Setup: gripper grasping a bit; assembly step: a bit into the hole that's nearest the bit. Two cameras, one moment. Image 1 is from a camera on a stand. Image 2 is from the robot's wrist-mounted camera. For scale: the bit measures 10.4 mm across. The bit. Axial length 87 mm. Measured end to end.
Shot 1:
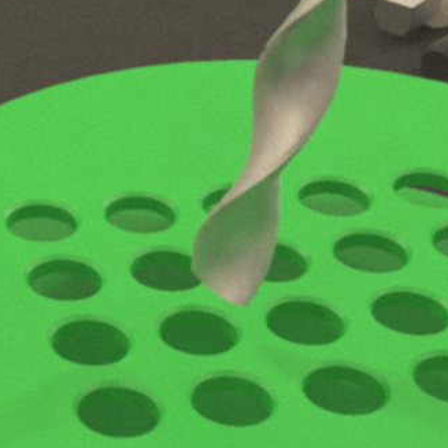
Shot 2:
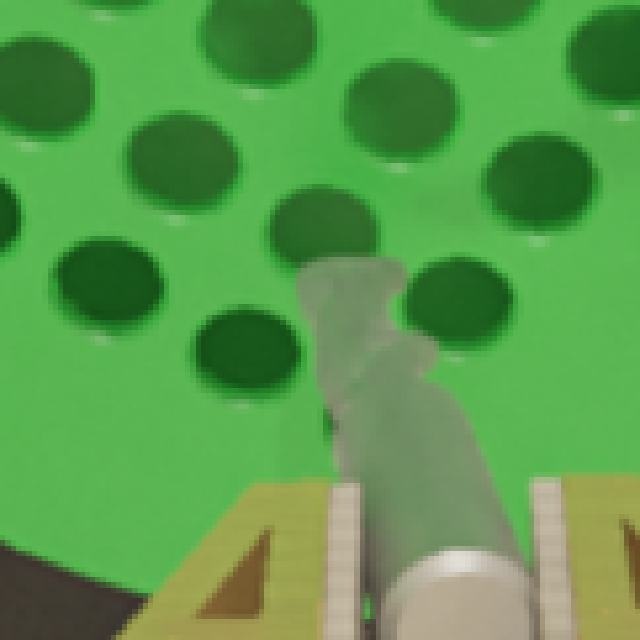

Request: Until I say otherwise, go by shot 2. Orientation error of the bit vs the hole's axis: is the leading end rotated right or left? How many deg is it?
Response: left, 5°
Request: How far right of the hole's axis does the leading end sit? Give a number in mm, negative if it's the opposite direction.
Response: 3
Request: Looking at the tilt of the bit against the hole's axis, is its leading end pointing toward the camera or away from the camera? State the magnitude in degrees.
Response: away, 13°
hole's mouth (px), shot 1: x=198, y=329
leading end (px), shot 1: x=220, y=285
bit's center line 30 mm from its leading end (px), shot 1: x=292, y=87
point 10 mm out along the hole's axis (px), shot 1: x=204, y=268
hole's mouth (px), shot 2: x=323, y=239
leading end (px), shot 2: x=351, y=280
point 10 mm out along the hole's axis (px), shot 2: x=319, y=287
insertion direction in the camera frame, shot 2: [-0.04, -0.45, 0.89]
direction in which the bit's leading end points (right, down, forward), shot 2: [-0.14, -0.24, 0.96]
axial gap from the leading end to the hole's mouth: 9 mm
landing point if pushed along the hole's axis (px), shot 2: x=353, y=238
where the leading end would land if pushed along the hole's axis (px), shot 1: x=214, y=339
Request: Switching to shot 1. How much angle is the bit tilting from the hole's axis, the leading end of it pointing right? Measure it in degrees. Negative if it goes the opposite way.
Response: -13
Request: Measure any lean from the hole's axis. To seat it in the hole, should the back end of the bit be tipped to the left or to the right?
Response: left
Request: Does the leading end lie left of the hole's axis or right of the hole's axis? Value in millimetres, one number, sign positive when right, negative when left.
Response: 2
